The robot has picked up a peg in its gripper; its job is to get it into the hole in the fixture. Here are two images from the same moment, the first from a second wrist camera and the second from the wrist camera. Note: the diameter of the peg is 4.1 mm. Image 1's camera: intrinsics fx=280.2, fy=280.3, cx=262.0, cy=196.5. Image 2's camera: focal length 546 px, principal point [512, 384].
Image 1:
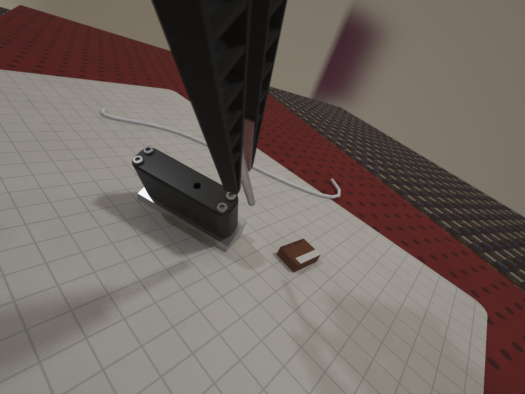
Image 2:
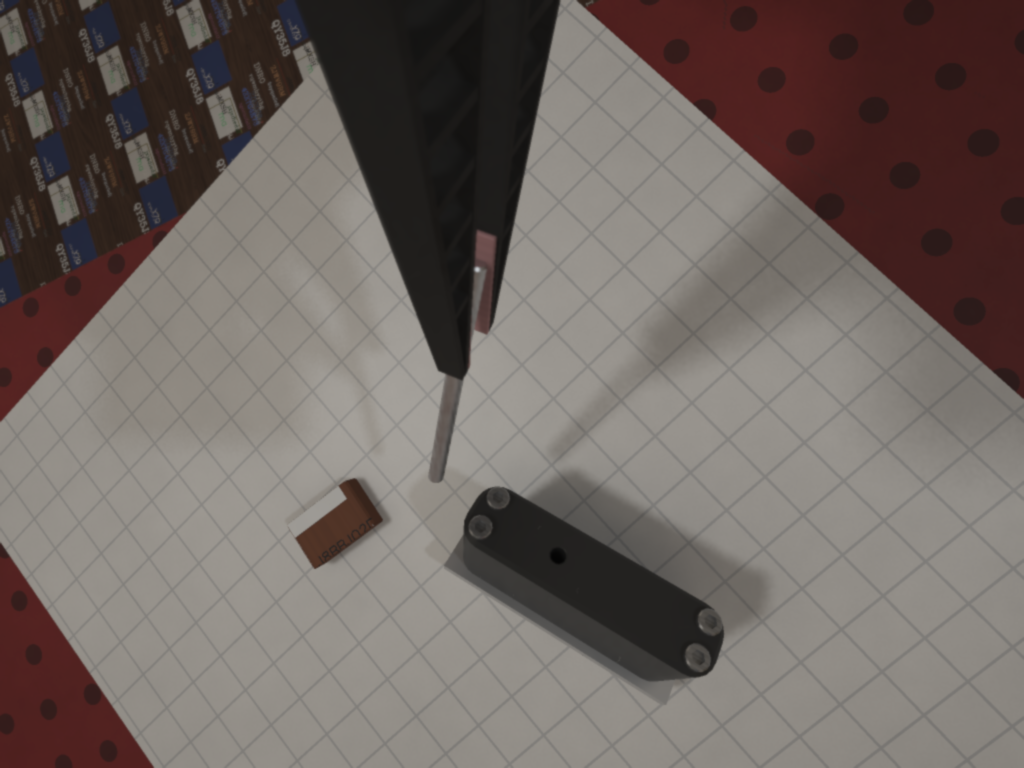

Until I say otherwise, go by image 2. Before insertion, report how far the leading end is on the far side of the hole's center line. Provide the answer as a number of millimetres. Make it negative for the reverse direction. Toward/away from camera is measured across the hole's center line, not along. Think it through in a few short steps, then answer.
Image 2: leading end at [435, 477], hole at [558, 555]
Image 1: leading end at [251, 203], hole at [196, 185]
Let g be the gap along the axis, d the offset away from image 2's camera, and s the offset to the right in image 2
s ≈ -36.1 mm
In image 2 it looks -3.1 mm out along the axis: 0.27 g + 0.87 d + 0.42 s = -3.1
In image 1 it looks -15.4 mm out along the axis: 0.54 g - 0.75 d + 0.39 s = -15.4
Solving: g = 11.7 mm, d = 10.2 mm
Answer: 10.2
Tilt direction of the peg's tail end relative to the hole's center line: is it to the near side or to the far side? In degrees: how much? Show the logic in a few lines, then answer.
Leading end at [435, 477]
50 mm back along its center line: [461, 337]
If it were straight, that would be at [425, 381]
The difference has a component of 55.2 px to the far side
At about 4.5 px/mm, that's 55.2 / 4.5 = 12.3 mm
Its tail end leans asin(12.3 / 50) = 14° that way, so its leading end points to the near side
Answer: 14 degrees to the far side
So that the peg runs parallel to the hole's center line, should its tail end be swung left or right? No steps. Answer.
Left
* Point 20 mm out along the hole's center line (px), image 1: [192, 166]
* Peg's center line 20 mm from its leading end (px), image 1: [248, 192]
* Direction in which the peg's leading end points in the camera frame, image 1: [0.04, 0.29, 0.96]
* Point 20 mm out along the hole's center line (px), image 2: [571, 536]
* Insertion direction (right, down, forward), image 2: [-0.08, 0.50, 0.86]
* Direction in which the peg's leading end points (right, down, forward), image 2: [-0.20, 0.67, 0.71]
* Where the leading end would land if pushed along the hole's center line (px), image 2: [437, 491]
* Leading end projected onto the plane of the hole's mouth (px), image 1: [250, 212]
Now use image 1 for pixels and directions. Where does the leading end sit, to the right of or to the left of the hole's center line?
Right
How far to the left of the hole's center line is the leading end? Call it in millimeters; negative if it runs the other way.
-31.1
